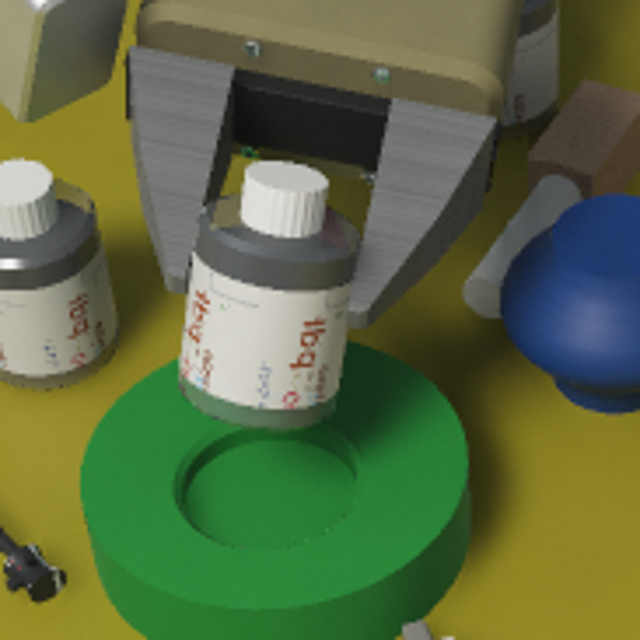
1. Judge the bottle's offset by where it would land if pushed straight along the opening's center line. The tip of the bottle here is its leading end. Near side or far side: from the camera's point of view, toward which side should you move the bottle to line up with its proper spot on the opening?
Near side
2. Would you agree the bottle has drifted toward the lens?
No
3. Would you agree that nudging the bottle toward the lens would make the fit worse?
No
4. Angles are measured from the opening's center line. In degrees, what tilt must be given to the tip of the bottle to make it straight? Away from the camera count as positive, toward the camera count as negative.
+17°
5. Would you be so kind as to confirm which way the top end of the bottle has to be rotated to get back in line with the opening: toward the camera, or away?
Toward
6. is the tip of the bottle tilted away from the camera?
no
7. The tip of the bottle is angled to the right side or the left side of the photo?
It is angled to the left side.
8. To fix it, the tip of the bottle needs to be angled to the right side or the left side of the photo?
It needs to be angled to the right side.
